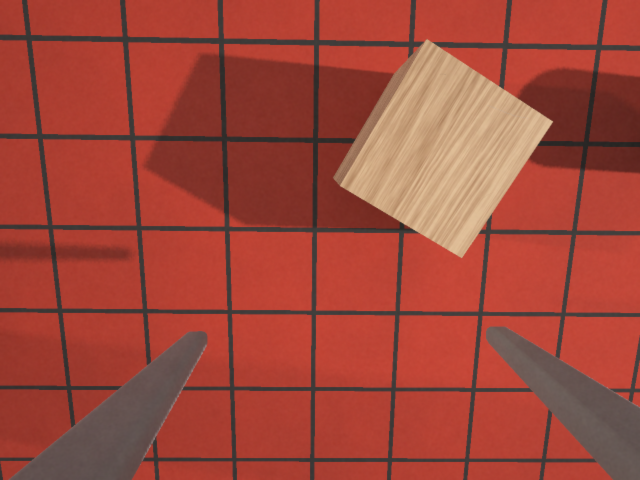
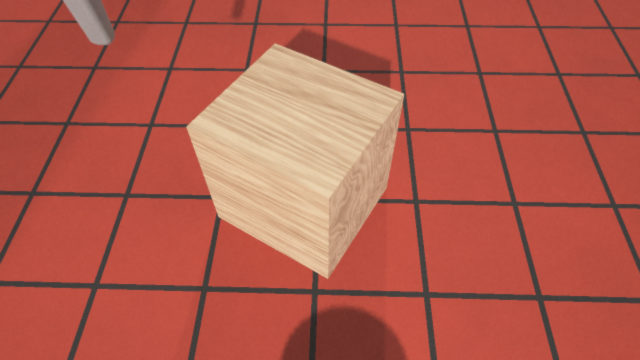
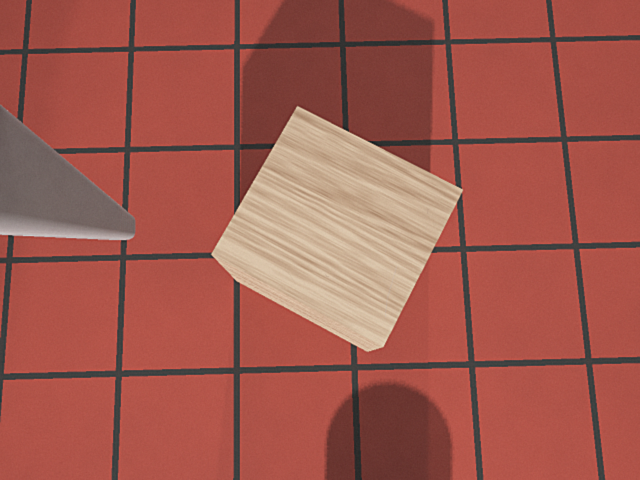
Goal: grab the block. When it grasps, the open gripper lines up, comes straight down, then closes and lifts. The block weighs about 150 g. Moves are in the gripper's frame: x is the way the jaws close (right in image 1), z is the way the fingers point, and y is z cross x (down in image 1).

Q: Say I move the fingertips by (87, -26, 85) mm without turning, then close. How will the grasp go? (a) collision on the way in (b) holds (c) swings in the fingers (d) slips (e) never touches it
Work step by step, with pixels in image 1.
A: Open fingertips: (411, 220) and (588, 218)
Their height above the table: 19 mm
Way in: a finger hits the block at (426, 231).
Answer: a

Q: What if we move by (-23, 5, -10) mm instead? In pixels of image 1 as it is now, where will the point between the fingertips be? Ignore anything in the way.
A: (274, 365)

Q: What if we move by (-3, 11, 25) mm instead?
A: (335, 335)
